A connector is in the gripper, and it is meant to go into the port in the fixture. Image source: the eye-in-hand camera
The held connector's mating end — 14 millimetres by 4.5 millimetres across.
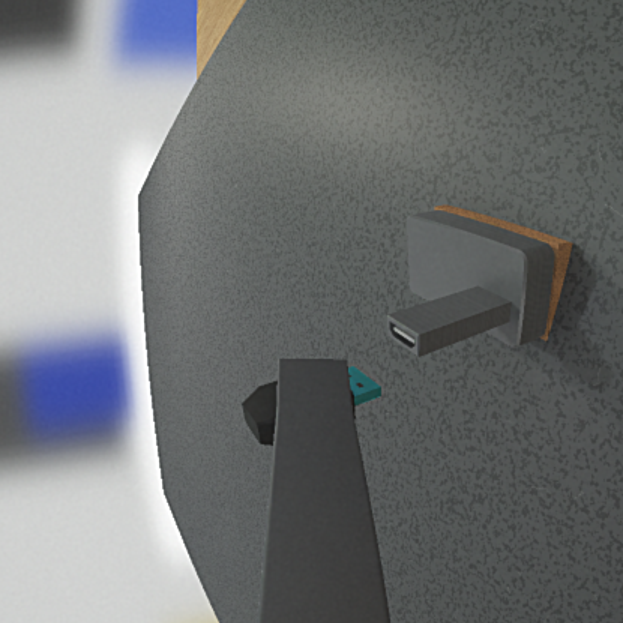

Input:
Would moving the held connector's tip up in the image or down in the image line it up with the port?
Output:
Up
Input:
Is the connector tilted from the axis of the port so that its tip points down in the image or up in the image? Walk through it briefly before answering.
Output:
Tip at (367, 382)
30 mm back along its center line: (264, 418)
If it were straight, that would be at (265, 422)
The difference has a component of 4.0 px up in the image
At about 4.0 px/mm, that's 4.0 / 4.0 = 1.0 mm
Its rear end leans asin(1.0 / 30) = 2° that way, so its tip points down in the image
Answer: Down
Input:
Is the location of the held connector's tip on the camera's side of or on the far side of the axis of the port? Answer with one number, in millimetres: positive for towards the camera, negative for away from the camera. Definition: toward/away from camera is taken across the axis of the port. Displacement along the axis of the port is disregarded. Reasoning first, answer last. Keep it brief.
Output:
Tip at (367, 382), port at (402, 335)
Gap along the axis ≈ 26.3 mm
Pushed straight in, it lands at (442, 353)
Its miss has a component of 31.7 px towards the camera
Scale that way ≈ 1.7 px/mm
Offset = 31.7 / 1.7 = 18.6 mm
Answer: 18.6
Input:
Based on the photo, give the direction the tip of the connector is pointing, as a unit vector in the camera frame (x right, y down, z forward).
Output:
[0.91, -0.30, 0.27]
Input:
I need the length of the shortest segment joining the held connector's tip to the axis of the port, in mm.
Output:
21.0
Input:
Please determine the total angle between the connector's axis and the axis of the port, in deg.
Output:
3
